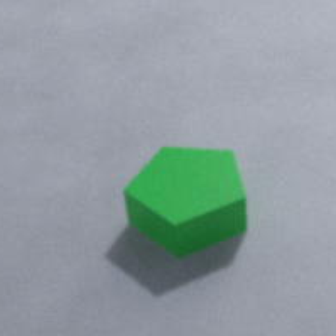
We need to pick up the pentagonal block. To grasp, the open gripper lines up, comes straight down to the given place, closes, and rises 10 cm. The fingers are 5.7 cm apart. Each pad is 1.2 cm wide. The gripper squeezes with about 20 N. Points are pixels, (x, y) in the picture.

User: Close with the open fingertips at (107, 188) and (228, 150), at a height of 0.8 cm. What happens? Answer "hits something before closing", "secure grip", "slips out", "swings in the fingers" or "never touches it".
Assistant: slips out
